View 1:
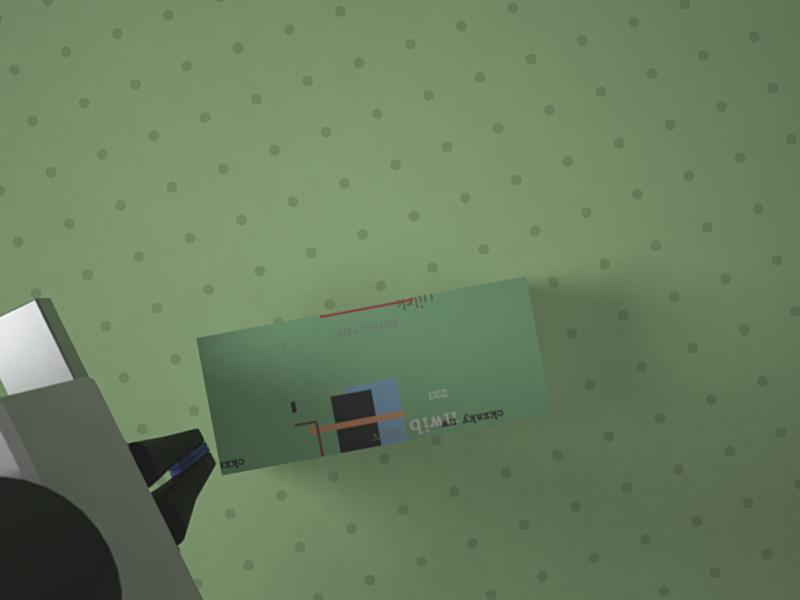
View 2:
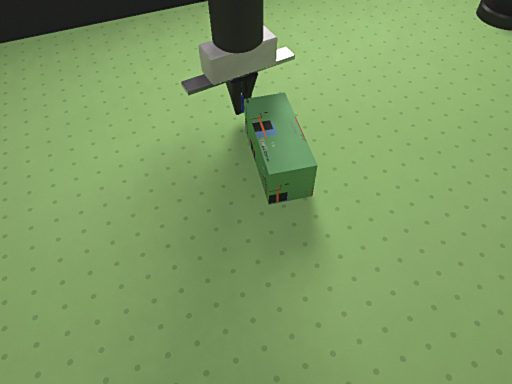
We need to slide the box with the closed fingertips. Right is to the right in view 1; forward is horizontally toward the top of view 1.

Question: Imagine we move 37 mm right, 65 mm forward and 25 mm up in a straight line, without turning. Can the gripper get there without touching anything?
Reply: No
